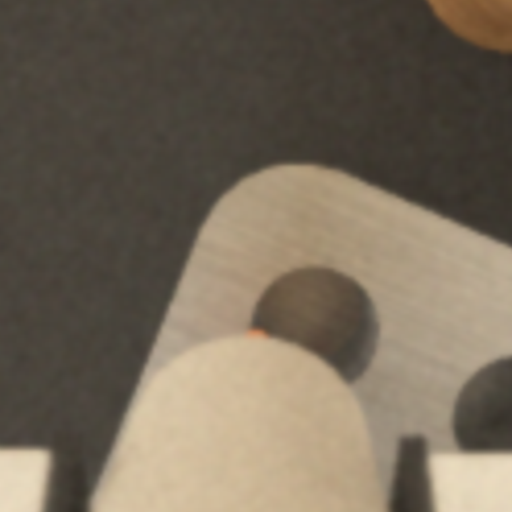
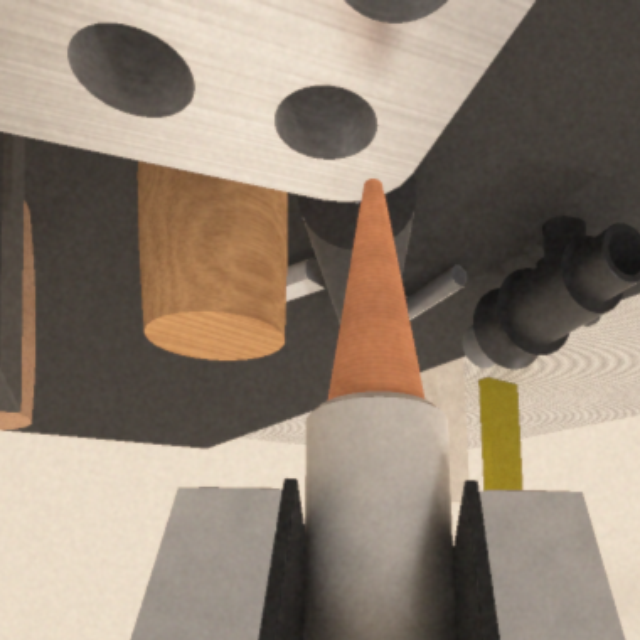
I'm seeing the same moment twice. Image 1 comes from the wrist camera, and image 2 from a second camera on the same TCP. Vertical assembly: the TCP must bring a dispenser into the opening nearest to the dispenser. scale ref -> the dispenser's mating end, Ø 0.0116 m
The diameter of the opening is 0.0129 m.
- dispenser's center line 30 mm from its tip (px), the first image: (248, 448)
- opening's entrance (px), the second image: (326, 125)
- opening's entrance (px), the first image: (314, 331)
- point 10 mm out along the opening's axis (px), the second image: (328, 202)
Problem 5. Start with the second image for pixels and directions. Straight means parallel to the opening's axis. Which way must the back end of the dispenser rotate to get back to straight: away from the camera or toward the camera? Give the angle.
Away from the camera, 7°
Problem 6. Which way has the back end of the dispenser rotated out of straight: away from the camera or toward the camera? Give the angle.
Toward the camera, 7°
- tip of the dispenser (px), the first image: (255, 342)
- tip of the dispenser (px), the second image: (373, 185)
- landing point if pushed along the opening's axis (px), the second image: (371, 123)
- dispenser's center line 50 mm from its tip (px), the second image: (379, 592)
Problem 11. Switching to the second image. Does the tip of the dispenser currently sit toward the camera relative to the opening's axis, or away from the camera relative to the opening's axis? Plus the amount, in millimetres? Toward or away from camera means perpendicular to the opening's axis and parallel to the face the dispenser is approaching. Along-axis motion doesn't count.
0 mm
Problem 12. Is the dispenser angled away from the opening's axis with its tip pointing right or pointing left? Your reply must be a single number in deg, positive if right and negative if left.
1
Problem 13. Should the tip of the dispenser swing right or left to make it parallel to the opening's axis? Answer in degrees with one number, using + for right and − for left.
-1
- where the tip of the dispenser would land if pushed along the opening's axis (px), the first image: (258, 333)
